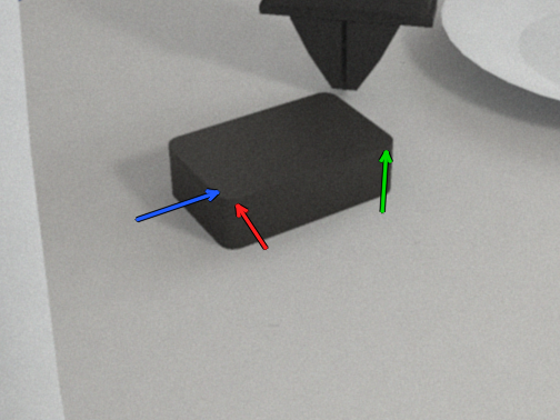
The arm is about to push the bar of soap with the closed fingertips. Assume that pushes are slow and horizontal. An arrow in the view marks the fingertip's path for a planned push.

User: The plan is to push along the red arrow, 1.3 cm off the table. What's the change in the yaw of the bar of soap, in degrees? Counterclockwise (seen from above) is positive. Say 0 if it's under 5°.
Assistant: -21
